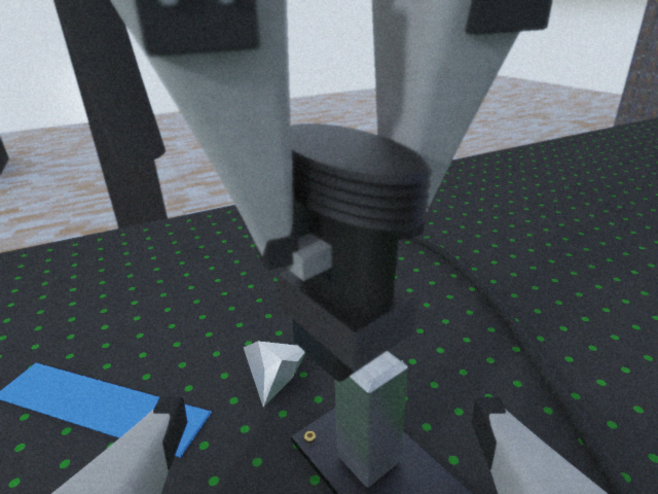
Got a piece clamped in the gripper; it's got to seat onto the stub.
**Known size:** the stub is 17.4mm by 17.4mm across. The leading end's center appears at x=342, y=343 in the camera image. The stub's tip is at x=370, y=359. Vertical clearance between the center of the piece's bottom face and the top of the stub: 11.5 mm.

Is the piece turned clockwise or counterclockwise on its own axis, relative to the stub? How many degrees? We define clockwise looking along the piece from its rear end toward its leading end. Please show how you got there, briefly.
Across its leading end, its midline runs from x=314, y=361 to x=368, y=327
Matched to the stub, that would run from x=313, y=360 to x=369, y=328
So it's rolled about 2° counterclockwise
Answer: Counterclockwise, 2°
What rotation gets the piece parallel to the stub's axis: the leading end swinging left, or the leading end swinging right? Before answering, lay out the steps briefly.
Leading end at x=342, y=343
50 mm back along its center line: x=344, y=190
If it were straight, that would be at x=339, y=186
The difference has a component of 5.6 px right
At about 4.12 px/mm, that's 5.6 / 4.12 = 1.4 mm
Its rear end leans asin(1.4 / 50) = 2° that way, so its leading end points left
Answer: Right
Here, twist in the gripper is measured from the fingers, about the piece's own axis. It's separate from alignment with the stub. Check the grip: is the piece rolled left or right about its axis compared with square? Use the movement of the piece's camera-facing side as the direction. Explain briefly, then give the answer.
Across its leading end, its midline runs from x=314, y=361 to x=368, y=327
Square in the fingers, that would run from x=308, y=353 to x=375, y=333
So it's rolled about 18° right
Answer: Right
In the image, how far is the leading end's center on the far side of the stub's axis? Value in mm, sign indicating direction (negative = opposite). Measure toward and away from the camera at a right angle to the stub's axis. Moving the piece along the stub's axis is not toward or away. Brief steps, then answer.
Leading end at x=342, y=343, stub at x=370, y=359
Gap along the axis ≈ 11.5 mm
Pushed straight on, it lands at x=343, y=372
Its miss has a component of 13.1 px closer to the camera
Scale that way ≈ 2.29 px/mm
Offset = 13.1 / 2.29 = 5.7 mm
Answer: -5.7
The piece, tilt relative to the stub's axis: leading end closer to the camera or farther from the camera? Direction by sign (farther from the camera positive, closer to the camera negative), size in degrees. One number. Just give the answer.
3
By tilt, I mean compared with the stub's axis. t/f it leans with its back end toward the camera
true
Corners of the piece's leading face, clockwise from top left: x=291, y=340, x=345, y=310, x=394, y=346, x=339, y=384
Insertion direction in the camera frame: [0.03, 0.88, 0.47]
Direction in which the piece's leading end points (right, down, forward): [0.01, 0.86, 0.51]
